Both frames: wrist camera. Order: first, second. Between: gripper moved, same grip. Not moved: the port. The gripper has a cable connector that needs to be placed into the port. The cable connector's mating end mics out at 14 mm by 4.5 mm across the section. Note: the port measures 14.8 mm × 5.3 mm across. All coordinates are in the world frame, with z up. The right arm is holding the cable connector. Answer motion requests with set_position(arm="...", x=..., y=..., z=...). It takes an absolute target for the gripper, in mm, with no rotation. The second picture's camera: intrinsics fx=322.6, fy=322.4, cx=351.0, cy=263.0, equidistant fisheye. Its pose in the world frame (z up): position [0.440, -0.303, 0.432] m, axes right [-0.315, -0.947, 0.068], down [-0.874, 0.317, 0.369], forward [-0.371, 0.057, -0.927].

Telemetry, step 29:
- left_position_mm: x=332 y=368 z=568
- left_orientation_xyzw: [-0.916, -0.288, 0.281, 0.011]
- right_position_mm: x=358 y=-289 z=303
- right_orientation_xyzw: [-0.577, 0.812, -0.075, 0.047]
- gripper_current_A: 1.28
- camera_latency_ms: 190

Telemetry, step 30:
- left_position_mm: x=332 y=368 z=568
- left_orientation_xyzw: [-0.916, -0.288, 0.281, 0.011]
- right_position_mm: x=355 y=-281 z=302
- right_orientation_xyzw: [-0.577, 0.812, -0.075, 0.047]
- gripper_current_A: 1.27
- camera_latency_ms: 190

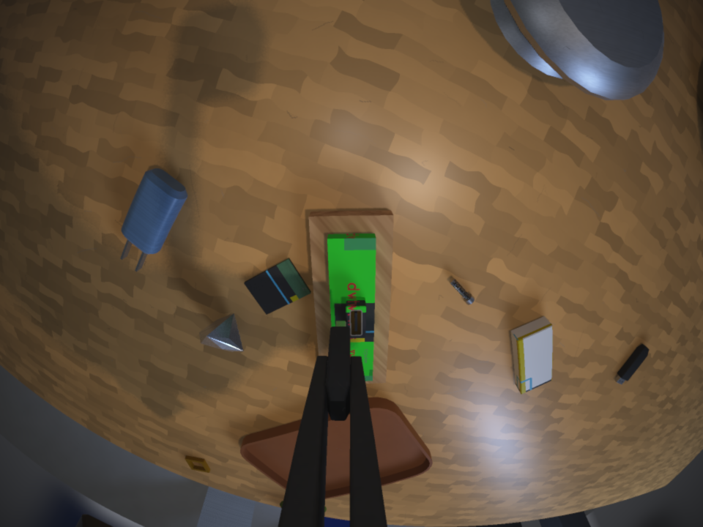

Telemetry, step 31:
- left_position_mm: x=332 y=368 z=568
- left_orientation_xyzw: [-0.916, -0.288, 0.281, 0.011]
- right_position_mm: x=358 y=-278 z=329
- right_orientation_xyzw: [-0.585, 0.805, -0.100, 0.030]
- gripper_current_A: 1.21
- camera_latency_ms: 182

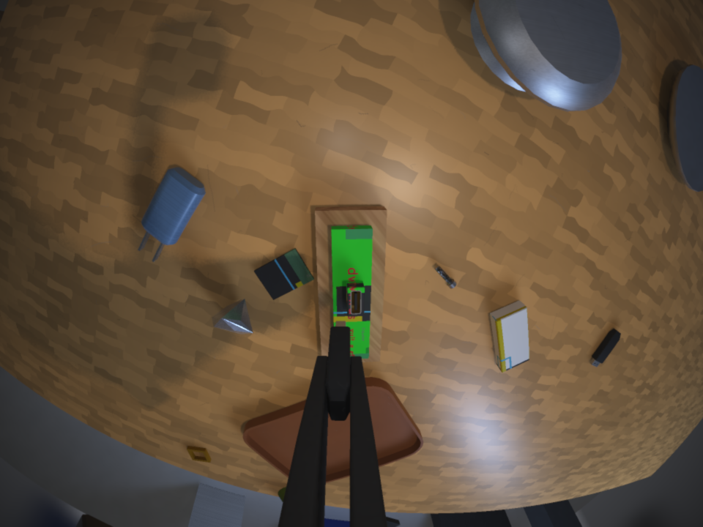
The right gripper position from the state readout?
x=358 y=-278 z=329
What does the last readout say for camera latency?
182 ms
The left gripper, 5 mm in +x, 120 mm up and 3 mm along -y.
set_position(arm="left", x=337, y=365, z=688)
